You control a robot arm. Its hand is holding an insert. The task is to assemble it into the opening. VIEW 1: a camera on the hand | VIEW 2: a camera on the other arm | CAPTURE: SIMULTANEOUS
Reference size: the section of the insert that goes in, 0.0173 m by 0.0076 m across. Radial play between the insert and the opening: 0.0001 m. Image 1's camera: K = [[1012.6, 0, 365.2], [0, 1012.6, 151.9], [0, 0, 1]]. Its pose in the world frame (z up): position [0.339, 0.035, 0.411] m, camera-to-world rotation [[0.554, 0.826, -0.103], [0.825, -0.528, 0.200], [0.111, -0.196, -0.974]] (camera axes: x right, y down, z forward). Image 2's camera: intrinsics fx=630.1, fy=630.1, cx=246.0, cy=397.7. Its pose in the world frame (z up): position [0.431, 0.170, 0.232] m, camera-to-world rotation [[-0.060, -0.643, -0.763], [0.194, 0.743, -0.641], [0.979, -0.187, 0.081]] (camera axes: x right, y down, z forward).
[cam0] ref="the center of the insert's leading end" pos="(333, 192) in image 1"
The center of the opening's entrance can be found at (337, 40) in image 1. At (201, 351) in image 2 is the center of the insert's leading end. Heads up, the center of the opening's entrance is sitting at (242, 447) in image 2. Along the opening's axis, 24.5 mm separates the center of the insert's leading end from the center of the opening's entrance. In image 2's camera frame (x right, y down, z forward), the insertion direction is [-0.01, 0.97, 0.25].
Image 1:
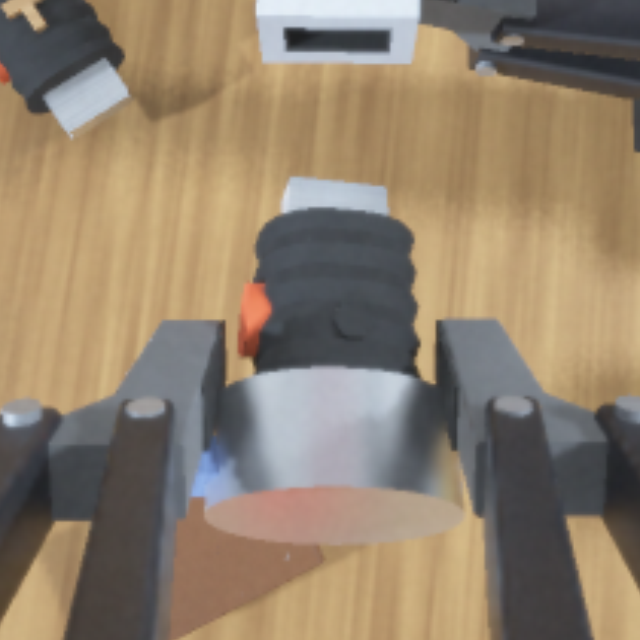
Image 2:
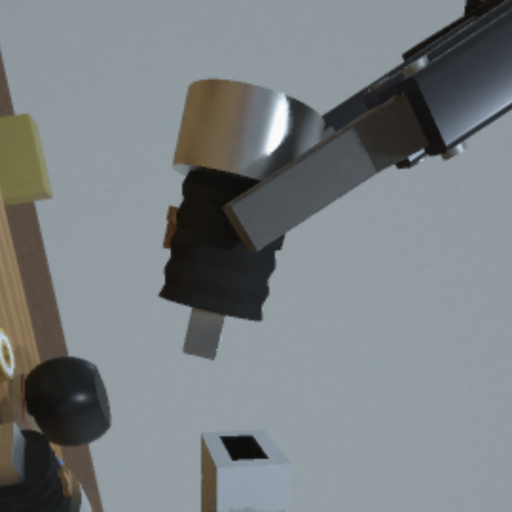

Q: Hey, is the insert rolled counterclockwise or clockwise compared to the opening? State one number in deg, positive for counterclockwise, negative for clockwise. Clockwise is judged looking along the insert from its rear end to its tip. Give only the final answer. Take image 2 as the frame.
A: -12

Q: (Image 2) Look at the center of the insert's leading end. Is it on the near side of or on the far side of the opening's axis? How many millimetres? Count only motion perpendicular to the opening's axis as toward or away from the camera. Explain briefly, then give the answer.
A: Image 2: tip at (201, 351), opening at (242, 447)
Image 1: tip at (333, 192), opening at (337, 40)
Let g be the gap along the axis, d the offset away from image 2's camera, and s the offset to the right in image 2
s ≈ -10.3 mm
In image 2 it looks 22.7 mm out along the axis: 0.95 g + 0.32 d + 0.01 s = 22.7
In image 1 it looks -0.6 mm across the axis (right is positive): -0.98 d + 0.17 s = -0.6
Solving: g = 24.4 mm, d = -1.2 mm
Answer: 1.2 mm to the near side

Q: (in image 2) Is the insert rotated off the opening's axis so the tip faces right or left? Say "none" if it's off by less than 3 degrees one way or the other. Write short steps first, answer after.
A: Tip at (201, 351)
50 mm back along its center line: (250, 135)
If it were straight, that would be at (200, 127)
The difference has a component of 50.6 px right
At about 4.51 px/mm, that's 50.6 / 4.51 = 11.2 mm
Its rear end leans asin(11.2 / 50) = 13° that way, so its tip points left
Answer: left

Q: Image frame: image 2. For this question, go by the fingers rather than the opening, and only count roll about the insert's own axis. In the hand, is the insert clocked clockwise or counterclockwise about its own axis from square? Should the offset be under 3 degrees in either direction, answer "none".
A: clockwise
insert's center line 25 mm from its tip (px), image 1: (334, 323)
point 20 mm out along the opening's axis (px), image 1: (337, 146)
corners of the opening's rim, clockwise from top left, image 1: (286, 29), (388, 30), (386, 51), (288, 50)
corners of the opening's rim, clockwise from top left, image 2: (221, 437), (250, 435), (265, 457), (233, 459)
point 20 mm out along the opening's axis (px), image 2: (243, 369)
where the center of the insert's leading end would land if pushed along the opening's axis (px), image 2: (201, 448)
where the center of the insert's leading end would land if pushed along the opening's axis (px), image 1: (334, 67)
